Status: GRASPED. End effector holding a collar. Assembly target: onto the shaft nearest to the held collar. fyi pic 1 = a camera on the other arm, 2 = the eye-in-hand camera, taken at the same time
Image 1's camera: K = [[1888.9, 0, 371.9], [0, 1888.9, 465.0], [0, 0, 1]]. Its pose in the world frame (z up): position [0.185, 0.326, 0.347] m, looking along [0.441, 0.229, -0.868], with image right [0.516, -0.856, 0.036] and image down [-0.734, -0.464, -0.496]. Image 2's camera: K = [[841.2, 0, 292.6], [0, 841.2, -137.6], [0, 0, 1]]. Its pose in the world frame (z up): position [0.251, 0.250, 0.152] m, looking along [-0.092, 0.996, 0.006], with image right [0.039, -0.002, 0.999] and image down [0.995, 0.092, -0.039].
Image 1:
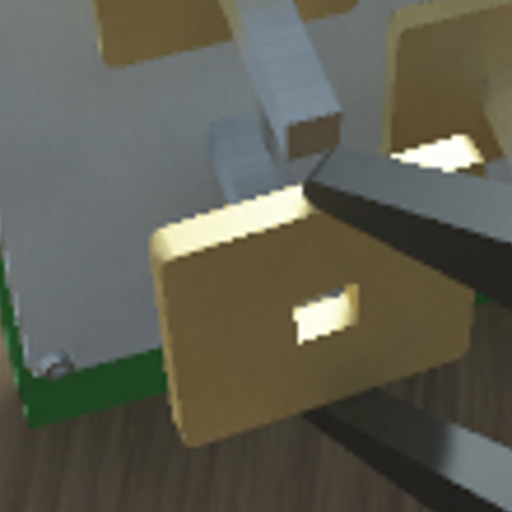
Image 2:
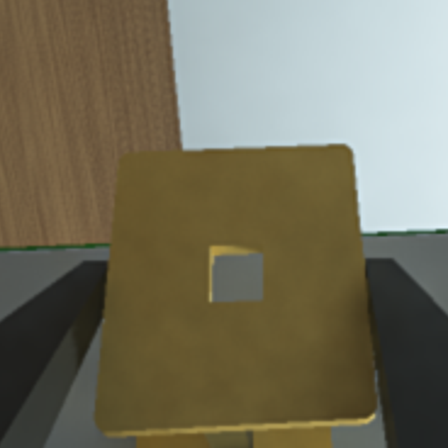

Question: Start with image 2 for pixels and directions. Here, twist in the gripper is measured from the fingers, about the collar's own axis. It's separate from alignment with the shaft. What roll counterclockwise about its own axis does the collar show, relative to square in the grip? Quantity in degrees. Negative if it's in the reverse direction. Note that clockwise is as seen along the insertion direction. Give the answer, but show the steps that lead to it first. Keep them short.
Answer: Across its leading end, its midline runs from (111, 286) to (362, 275)
Square in the fingers, that would run from (112, 280) to (362, 281)
So it's rolled about 3° counterclockwise
So: 3
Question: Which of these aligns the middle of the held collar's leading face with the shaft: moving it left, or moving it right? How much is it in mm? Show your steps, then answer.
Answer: Leading end at (237, 281), shaft at (218, 388)
Gap along the axis ≈ 28.2 mm
Pushed straight on, it lands at (247, 330)
Its miss has a component of 26.8 px right
Scale that way ≈ 5.2 px/mm
Offset = 26.8 / 5.2 = 5.2 mm
So: Left, 5.2 mm
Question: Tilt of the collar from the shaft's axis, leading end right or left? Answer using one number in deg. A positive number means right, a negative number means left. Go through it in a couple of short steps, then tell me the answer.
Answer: Leading end at (237, 281)
10 mm back along its center line: (235, 263)
If it were straight, that would be at (233, 260)
The difference has a component of 2.1 px right
At about 6.1 px/mm, that's 2.1 / 6.1 = 0.3 mm
Its tail end leans asin(0.3 / 10) = 2° that way, so its leading end points left
So: -2
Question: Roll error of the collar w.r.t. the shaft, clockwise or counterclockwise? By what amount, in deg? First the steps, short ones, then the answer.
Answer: Across its leading end, its midline runs from (111, 286) to (362, 275)
Matched to the shaft, that would run from (111, 285) to (362, 277)
So it's rolled about 1° counterclockwise
So: Counterclockwise, 1°
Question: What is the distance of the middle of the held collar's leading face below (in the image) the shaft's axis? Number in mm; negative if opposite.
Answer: -9.7
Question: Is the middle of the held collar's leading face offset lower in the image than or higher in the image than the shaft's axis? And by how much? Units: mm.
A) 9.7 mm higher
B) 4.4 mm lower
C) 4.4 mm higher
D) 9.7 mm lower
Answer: A
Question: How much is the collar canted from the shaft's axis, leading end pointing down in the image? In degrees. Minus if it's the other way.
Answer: -3
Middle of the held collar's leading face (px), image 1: (314, 284)
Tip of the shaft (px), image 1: (313, 136)
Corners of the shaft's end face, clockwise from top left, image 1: (286, 125), (341, 111), (340, 148), (286, 161)
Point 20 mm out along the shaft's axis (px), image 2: (208, 358)
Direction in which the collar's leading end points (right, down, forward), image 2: [-0.01, 0.67, 0.74]
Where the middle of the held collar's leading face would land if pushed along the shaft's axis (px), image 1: (249, 127)
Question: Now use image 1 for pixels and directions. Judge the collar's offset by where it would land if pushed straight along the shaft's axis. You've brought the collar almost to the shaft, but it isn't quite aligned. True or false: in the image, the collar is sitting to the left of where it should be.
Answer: True
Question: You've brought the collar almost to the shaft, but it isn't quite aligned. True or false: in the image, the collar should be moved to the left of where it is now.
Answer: False
